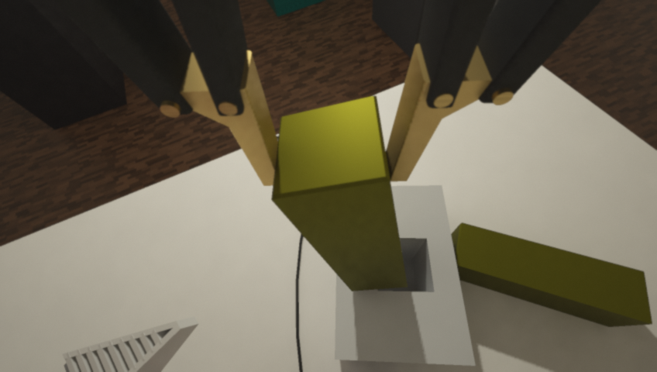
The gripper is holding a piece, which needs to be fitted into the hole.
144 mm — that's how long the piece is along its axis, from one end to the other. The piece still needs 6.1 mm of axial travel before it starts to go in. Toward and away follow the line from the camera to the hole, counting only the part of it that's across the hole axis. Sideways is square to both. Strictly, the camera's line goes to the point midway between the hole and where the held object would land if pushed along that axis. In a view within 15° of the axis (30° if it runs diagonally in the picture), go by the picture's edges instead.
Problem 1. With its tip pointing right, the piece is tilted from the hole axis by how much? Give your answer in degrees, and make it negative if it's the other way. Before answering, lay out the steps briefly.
Tip at (376, 262)
50 mm back along its center line: (366, 238)
If it were straight, that would be at (381, 242)
The difference has a component of 15.8 px left
At about 1.61 px/mm, that's 15.8 / 1.61 = 9.8 mm
Its tail end leans asin(9.8 / 50) = 11° that way, so its tip points right
Final answer: 11
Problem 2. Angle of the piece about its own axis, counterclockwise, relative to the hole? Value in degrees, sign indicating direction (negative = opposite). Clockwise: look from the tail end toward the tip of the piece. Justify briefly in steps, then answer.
Across its tip, its midline runs from (351, 264) to (401, 259)
Matched to the hole, that would run from (351, 263) to (401, 261)
So it's rolled about 3° counterclockwise
Final answer: 3
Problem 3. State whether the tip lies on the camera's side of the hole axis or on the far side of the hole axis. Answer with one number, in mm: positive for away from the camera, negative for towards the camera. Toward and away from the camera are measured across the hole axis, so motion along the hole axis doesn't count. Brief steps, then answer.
Tip at (376, 262), hole at (403, 263)
Gap along the axis ≈ 6.1 mm
Pushed straight in, it lands at (375, 264)
Its miss has a component of 12.7 px towards the camera
Scale that way ≈ 1.21 px/mm
Offset = 12.7 / 1.21 = 10.5 mm
Final answer: -10.5
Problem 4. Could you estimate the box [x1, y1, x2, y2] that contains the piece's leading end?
[350, 236, 405, 289]
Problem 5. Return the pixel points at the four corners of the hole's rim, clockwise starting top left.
(375, 237), (426, 238), (434, 292), (377, 290)
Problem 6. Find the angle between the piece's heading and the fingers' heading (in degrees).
15
